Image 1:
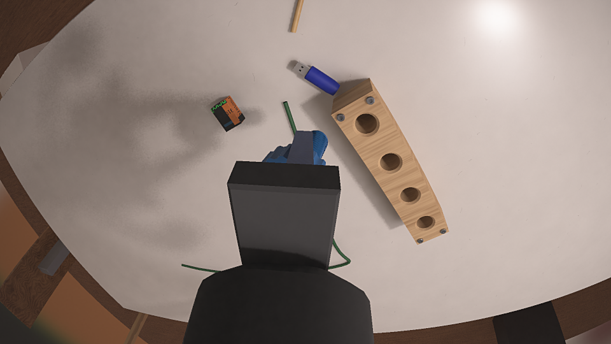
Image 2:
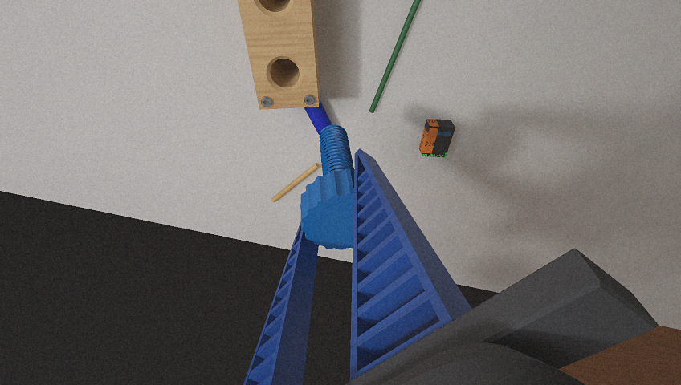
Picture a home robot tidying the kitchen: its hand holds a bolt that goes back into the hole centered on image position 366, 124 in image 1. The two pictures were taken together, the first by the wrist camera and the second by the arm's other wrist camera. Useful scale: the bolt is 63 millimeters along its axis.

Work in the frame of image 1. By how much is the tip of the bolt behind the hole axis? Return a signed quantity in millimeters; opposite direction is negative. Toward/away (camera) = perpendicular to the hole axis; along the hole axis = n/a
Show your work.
Image 1: tip at [316, 140], hole at [366, 124]
Image 2: tip at [333, 135], hole at [284, 74]
Let g be the gap along the axis, d the offset away from image 1's camera, and s the offset to the right in image 1
s ≈ -35.2 mm
In image 1 it looks 6.5 mm out along the axis: 0.42 g + 0.89 d + 0.17 s = 6.5
In image 2 it looks 22.5 mm out along the axis: 0.36 g - 0.91 d - 0.21 s = 22.5
Solving: g = 35.3 mm, d = -2.6 mm
=> -2.6
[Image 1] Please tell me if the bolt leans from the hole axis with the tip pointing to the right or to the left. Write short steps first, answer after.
Tip at [316, 140]
10 mm back along its center line: [313, 146]
If it were straight, that would be at [315, 147]
The difference has a component of 1.9 px to the left
At about 1.54 px/mm, that's 1.9 / 1.54 = 1.2 mm
Its back end leans asin(1.2 / 10) = 7° that way, so its tip points to the right
=> right
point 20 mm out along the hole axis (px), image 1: [367, 136]
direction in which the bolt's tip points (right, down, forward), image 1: [0.26, -0.49, 0.83]
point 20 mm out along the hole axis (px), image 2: [281, 87]
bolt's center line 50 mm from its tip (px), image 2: [343, 202]
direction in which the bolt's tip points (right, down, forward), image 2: [-0.11, -0.72, 0.68]
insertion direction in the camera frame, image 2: [-0.04, -0.64, 0.77]
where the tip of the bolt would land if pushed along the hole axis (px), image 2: [332, 107]
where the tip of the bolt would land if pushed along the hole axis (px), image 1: [321, 119]
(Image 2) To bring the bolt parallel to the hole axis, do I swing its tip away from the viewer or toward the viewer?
away
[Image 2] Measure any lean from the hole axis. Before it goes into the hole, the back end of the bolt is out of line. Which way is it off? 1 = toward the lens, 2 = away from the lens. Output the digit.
2
